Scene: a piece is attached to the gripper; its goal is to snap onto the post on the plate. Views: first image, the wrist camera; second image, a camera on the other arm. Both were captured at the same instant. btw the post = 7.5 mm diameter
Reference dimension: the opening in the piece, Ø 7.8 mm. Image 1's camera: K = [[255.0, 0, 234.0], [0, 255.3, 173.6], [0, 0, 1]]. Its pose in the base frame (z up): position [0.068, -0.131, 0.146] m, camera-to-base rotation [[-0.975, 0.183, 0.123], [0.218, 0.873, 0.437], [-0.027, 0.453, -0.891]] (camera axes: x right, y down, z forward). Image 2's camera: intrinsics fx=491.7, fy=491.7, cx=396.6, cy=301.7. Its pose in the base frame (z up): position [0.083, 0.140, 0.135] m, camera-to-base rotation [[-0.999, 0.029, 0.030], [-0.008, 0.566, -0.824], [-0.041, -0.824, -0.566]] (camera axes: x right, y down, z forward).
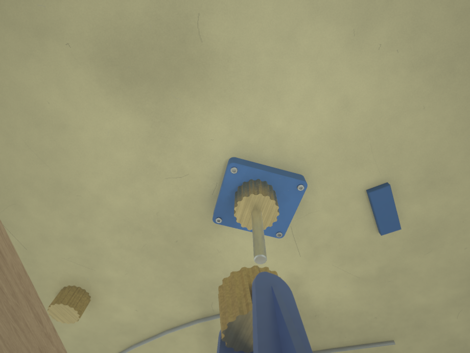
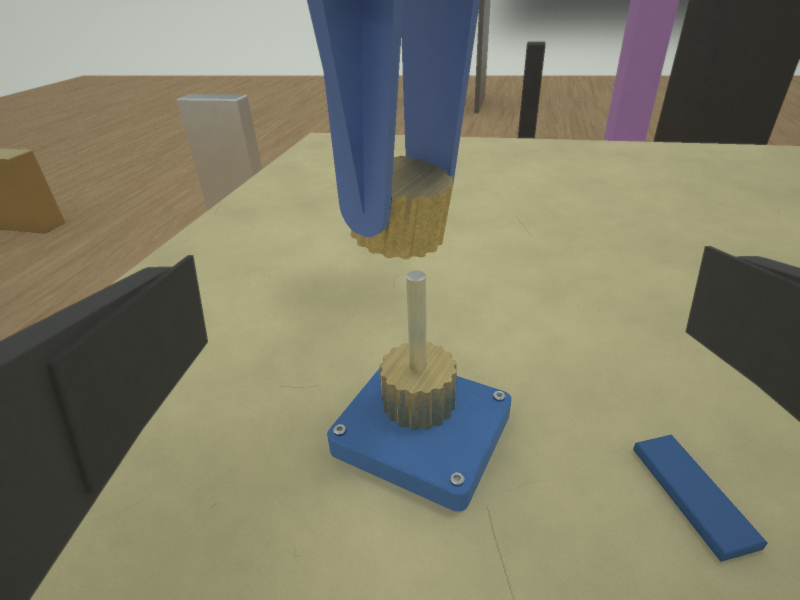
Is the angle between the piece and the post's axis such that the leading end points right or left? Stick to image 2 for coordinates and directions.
Left

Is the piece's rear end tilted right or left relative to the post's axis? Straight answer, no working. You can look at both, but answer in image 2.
Right

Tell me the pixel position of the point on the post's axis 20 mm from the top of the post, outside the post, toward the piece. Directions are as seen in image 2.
[415, 226]

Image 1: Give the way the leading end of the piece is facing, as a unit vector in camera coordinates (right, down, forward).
[-0.12, -0.48, 0.87]

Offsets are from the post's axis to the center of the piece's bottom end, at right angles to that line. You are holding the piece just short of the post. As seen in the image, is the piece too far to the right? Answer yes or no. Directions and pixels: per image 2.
No

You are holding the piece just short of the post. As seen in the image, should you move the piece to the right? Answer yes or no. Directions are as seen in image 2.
Yes

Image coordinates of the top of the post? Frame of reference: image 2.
[416, 274]

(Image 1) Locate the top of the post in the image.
[260, 260]

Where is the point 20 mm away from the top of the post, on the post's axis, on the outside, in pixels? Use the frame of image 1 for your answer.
[263, 290]

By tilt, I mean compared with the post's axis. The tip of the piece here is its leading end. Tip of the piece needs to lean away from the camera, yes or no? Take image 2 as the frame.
No

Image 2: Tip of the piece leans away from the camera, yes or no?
Yes

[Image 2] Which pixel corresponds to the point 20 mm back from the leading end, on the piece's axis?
[402, 181]

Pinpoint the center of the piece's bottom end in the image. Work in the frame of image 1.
[250, 288]

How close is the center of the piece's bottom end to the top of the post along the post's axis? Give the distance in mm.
18 mm

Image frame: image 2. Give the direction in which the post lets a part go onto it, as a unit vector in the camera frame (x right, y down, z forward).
[0.04, 0.82, 0.57]

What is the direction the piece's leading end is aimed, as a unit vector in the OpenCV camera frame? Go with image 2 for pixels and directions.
[-0.10, 0.78, 0.62]

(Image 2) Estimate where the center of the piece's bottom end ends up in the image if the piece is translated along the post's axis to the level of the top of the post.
[398, 275]

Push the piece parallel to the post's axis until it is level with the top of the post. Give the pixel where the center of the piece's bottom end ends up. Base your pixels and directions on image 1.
[249, 262]

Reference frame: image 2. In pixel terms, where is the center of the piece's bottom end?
[396, 233]

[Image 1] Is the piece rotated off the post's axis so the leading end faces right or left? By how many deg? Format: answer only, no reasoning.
Left, 8.6°
